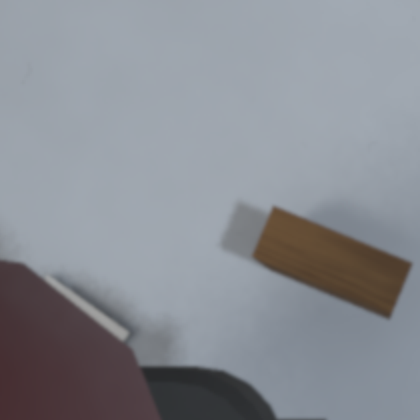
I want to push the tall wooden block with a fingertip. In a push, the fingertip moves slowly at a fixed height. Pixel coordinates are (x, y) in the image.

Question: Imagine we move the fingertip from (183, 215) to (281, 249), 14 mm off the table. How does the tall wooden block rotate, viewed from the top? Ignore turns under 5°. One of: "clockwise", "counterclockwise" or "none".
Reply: none
